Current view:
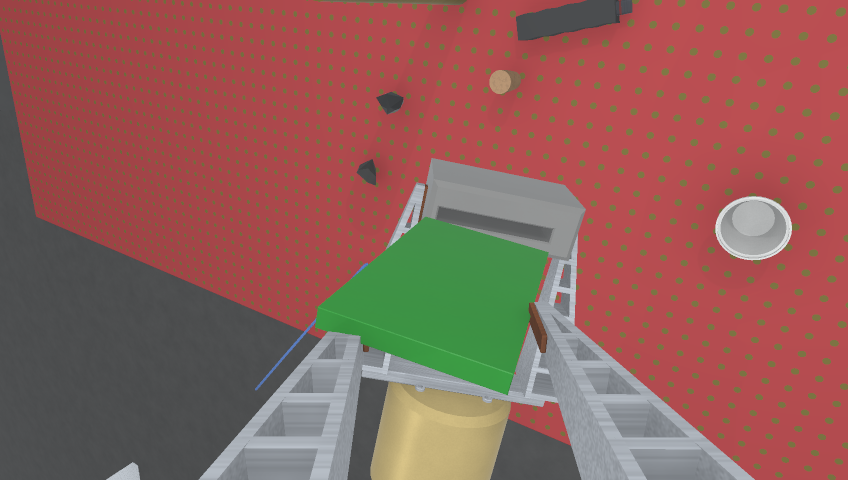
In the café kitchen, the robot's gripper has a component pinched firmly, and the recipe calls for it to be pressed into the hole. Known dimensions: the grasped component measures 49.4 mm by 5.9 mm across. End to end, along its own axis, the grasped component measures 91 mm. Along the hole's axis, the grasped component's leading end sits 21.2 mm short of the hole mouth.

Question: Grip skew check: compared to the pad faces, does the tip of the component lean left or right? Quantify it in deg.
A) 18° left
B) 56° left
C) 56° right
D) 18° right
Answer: D
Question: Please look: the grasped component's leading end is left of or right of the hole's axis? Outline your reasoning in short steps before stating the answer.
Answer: Tip at (484, 240), hole at (494, 225)
Gap along the axis ≈ 21.2 mm
Pushed straight in, it lands at (478, 221)
Its miss has a component of 14.5 px left
Scale that way ≈ 2.38 px/mm
Offset = 14.5 / 2.38 = 6.1 mm
So: left
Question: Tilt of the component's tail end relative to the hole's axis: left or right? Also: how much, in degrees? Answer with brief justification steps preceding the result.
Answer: Tip at (484, 240)
50 mm back along its center line: (451, 287)
If it were straight, that would be at (502, 303)
The difference has a component of 42.8 px left
At about 3.3 px/mm, that's 42.8 / 3.3 = 13.0 mm
Its tail end leans asin(13.0 / 50) = 15° that way, so its tip points right
So: 15° left
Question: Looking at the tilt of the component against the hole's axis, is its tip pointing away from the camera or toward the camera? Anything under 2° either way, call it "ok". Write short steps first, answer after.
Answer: Tip at (484, 240)
50 mm back along its center line: (451, 287)
If it were straight, that would be at (502, 303)
The difference has a component of 25.9 px toward the camera
At about 2.93 px/mm, that's 25.9 / 2.93 = 8.8 mm
Its tail end leans asin(8.8 / 50) = 10° that way, so its tip points away from the camera
So: away
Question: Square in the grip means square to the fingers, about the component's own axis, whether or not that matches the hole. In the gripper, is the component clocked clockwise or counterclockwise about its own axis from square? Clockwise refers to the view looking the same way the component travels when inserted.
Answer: clockwise
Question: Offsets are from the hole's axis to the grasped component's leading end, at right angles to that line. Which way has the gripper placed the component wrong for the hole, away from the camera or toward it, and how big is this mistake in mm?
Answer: Toward the camera, 3.9 mm.
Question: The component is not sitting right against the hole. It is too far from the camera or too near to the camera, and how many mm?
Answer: Too near to the camera, by 3.9 mm.
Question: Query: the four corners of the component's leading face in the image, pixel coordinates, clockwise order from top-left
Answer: (425, 216), (549, 252), (544, 266), (422, 230)
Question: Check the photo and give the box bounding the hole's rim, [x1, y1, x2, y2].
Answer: [435, 207, 553, 243]
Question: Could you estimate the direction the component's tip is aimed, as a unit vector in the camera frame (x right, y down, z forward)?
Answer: [0.29, -0.28, 0.91]
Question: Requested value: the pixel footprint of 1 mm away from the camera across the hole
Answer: 2.2
